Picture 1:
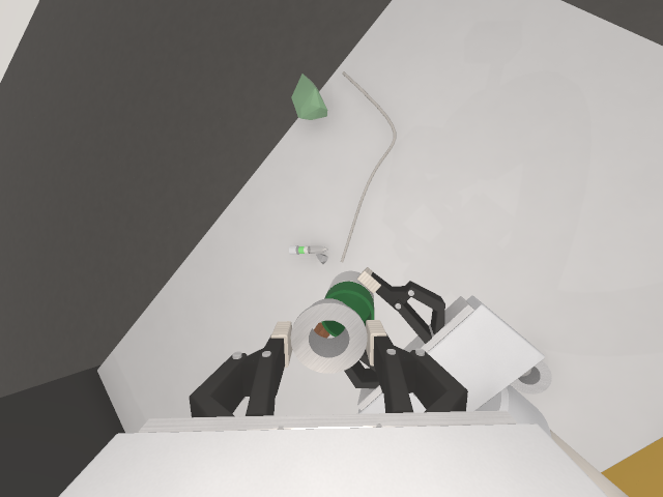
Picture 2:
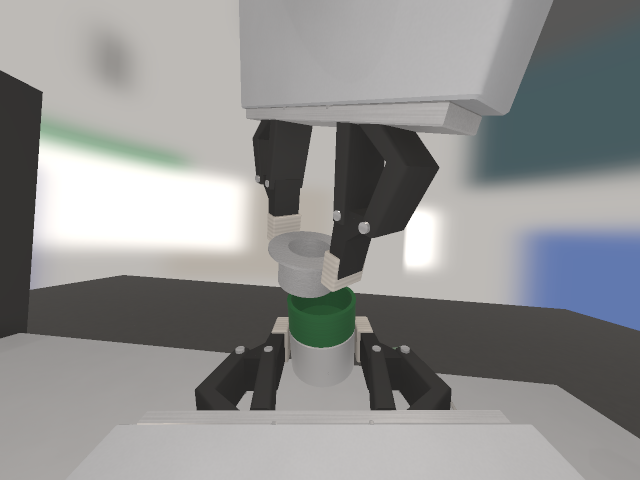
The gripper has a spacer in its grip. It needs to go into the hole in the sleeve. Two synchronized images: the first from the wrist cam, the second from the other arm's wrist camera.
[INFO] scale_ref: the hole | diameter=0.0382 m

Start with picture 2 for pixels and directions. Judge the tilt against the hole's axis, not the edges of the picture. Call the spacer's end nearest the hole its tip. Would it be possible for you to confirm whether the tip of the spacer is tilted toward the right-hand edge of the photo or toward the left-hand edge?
It is tilted toward the left-hand edge.
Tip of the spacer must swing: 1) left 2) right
2
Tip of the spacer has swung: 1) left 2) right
1
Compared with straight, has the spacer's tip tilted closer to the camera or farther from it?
Farther from the camera.
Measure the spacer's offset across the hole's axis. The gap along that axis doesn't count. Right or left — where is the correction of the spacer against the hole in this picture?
Right
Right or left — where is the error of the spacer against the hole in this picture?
Left
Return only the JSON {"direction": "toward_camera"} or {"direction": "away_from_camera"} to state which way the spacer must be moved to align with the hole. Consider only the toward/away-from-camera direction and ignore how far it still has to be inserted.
{"direction": "toward_camera"}
